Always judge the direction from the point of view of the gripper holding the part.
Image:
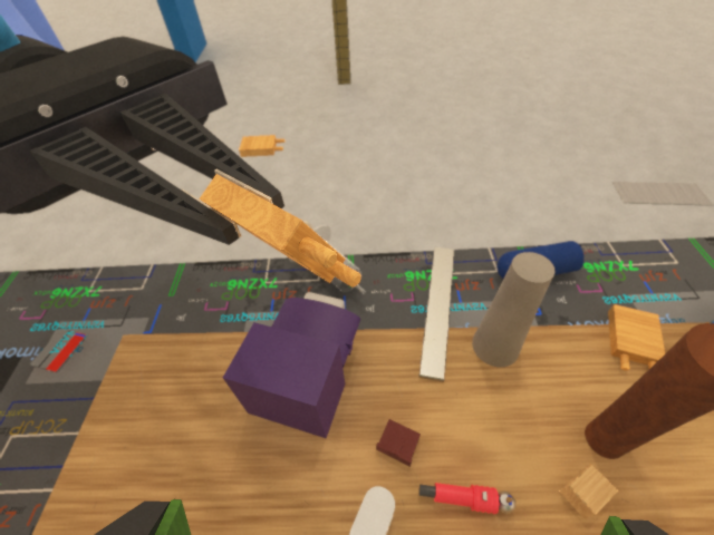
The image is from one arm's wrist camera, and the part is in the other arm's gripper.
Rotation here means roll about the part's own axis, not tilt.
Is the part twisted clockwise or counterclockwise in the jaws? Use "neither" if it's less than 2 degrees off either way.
Clockwise

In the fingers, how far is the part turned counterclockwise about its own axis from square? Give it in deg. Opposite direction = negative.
-27
